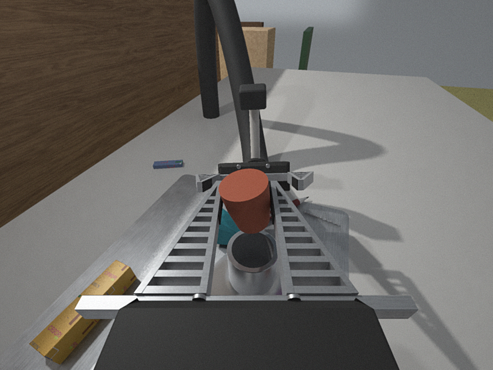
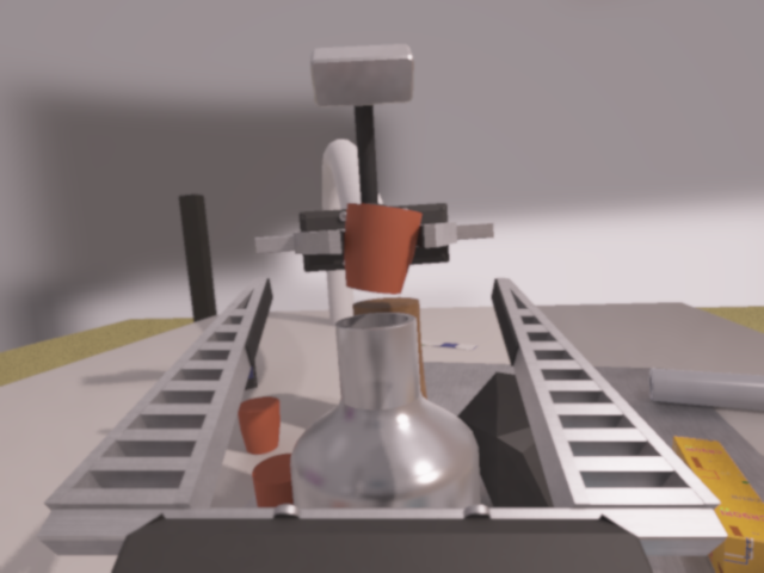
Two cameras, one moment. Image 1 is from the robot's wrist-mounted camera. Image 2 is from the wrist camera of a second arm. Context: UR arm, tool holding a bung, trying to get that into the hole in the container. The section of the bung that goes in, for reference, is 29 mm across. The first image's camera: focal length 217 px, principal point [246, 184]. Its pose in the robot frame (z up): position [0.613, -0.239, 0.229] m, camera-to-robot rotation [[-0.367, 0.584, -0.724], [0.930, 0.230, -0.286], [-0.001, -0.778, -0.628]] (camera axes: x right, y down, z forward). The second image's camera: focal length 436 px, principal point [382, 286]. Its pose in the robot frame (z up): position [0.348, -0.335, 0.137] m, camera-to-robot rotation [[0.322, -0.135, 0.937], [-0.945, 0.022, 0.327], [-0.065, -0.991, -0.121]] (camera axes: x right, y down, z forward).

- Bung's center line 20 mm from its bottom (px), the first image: [247, 199]
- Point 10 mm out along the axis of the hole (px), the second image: [373, 298]
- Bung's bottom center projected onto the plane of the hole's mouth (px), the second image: [376, 325]
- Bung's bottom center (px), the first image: [253, 220]
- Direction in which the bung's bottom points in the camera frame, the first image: [0.20, 0.76, 0.62]
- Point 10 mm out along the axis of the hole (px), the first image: [253, 239]
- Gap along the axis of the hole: 15.5 mm
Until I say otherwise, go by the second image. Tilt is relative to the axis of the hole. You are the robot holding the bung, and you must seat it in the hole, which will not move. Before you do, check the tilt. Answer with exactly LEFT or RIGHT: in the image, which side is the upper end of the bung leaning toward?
RIGHT
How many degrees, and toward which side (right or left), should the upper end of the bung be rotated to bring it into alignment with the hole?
11° to the left
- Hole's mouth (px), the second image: [375, 320]
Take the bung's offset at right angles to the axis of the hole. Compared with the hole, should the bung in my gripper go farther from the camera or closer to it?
It should go farther from the camera.
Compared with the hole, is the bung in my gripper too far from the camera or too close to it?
It's too close to the camera.
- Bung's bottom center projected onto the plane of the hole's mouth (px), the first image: [252, 234]
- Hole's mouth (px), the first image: [252, 248]
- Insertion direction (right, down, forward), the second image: [0.06, 0.99, 0.12]
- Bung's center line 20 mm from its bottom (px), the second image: [380, 241]
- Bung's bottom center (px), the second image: [373, 289]
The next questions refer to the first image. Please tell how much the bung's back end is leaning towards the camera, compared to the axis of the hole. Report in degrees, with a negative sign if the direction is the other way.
1
